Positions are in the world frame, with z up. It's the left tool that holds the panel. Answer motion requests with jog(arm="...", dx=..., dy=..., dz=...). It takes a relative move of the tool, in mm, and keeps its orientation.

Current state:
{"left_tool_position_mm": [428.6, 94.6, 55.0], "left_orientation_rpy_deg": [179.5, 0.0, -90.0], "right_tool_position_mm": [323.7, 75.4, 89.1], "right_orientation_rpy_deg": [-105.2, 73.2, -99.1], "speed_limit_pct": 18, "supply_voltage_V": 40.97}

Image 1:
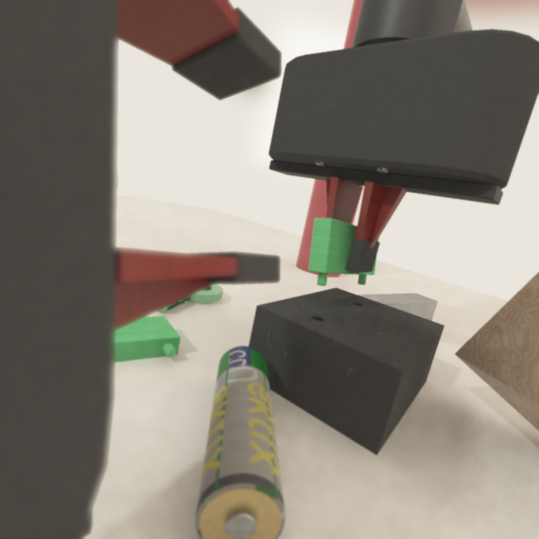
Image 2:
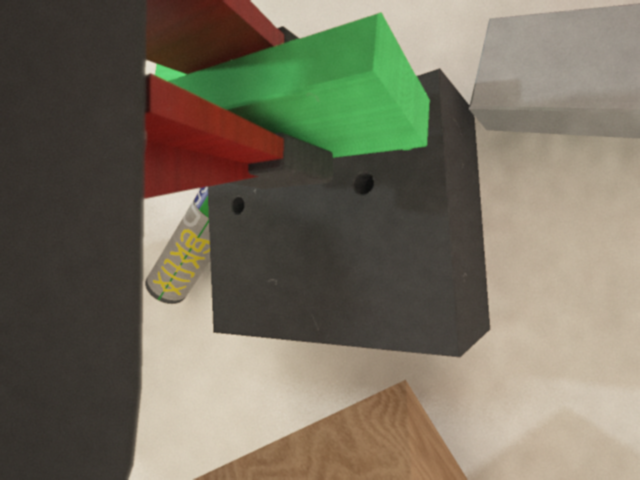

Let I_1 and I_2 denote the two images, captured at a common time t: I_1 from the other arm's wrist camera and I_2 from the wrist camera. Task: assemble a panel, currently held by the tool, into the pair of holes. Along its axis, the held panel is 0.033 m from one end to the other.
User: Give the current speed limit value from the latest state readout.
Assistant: 18%
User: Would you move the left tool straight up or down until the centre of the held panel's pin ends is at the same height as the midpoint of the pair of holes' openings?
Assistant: jog(arm="left", dx=0.0, dy=0.0, dz=-9.6)
